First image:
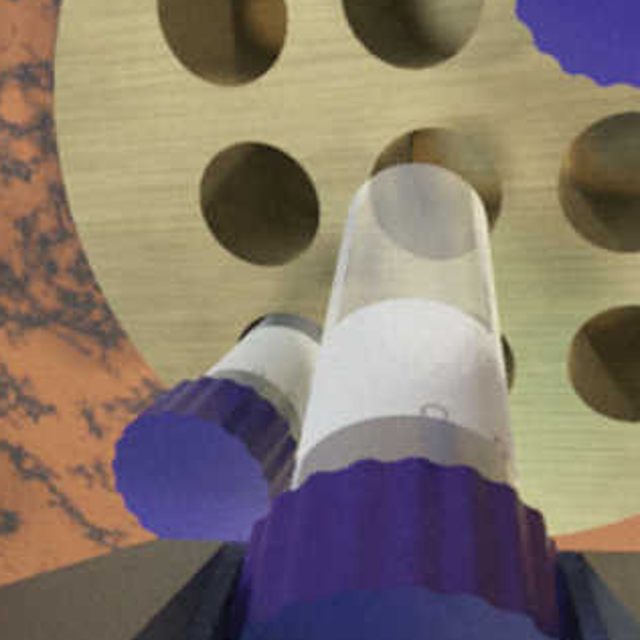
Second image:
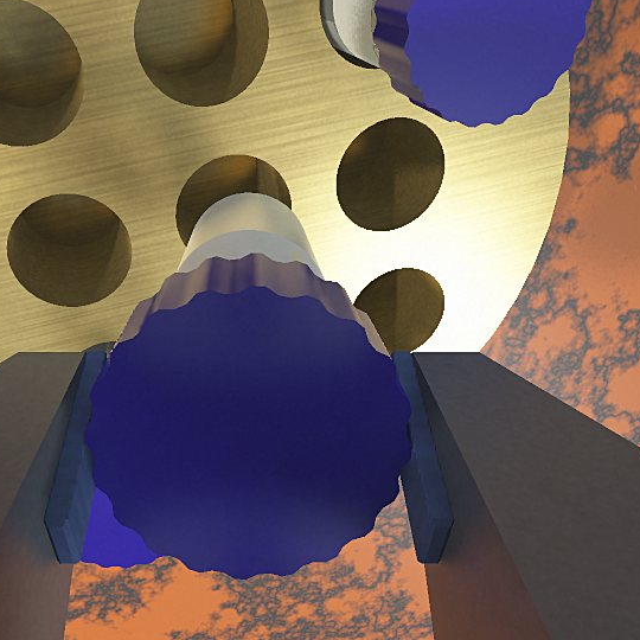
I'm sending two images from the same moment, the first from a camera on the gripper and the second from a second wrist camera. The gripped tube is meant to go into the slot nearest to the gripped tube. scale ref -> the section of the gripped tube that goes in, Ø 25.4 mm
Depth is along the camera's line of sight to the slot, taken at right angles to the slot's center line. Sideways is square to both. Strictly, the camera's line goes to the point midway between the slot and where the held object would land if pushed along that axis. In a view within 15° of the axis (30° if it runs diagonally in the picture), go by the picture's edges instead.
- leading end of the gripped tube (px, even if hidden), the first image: x=416, y=225
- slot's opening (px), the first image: x=434, y=196
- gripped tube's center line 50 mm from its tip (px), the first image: x=409, y=410
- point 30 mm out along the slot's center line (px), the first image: x=398, y=238
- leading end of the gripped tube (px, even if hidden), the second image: x=248, y=252
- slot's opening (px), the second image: x=234, y=213
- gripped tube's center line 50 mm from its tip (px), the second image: x=248, y=325
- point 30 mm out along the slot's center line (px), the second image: x=263, y=264
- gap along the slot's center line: 0.0226 m
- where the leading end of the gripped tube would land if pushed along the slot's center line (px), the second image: x=228, y=215
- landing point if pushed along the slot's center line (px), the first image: x=441, y=195

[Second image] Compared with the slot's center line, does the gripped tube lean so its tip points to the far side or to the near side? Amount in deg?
far side, 16 deg

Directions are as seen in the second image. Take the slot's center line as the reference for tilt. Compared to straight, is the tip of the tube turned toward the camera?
No

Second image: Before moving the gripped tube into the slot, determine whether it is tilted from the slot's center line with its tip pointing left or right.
right

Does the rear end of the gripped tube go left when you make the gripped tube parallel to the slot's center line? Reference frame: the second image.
no

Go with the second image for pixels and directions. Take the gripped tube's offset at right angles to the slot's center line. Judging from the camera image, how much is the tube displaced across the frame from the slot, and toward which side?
1.5 mm toward the left
